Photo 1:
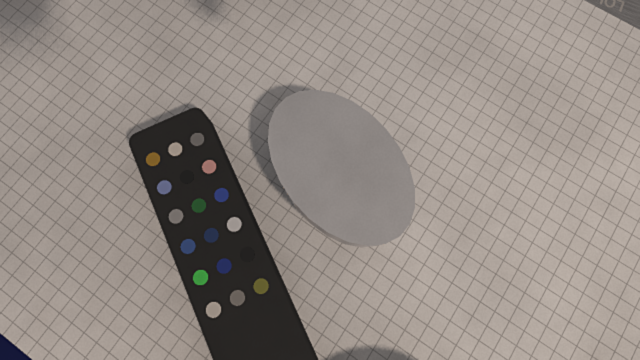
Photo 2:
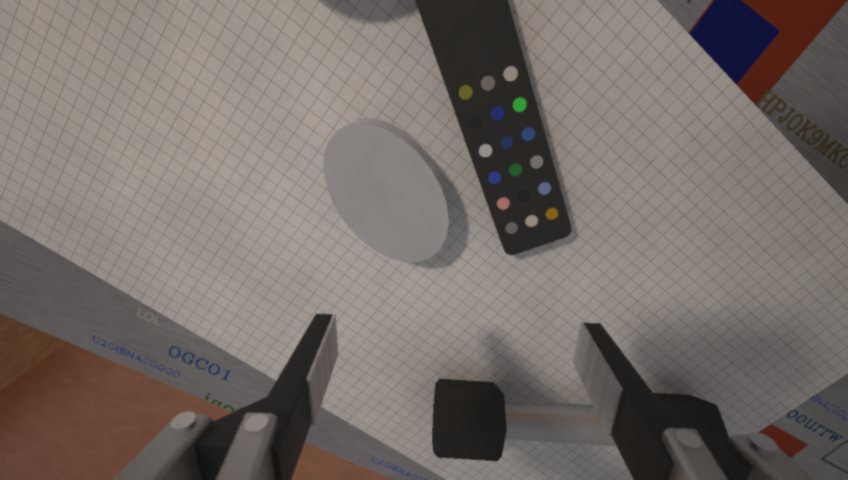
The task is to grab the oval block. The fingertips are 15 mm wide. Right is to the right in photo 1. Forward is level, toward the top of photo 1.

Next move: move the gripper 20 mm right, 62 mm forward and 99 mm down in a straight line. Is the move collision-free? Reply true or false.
true
